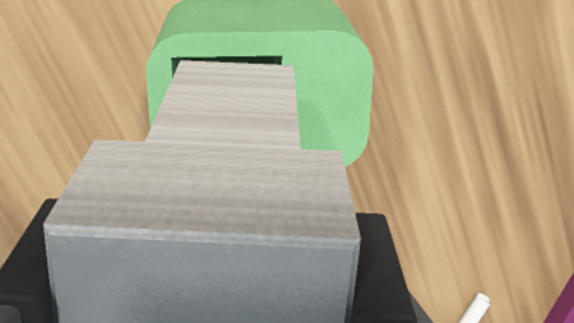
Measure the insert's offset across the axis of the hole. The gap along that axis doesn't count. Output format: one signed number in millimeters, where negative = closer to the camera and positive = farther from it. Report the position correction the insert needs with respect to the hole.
3.9

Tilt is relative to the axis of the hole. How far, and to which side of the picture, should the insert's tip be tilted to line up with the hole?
3° to the left

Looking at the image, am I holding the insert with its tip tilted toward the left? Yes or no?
No

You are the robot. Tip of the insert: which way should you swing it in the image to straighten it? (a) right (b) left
b

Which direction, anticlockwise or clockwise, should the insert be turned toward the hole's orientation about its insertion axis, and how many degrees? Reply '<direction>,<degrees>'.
anticlockwise,3

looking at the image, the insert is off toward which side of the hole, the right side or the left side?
the right side

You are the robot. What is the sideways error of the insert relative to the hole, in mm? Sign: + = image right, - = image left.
+2.1 mm
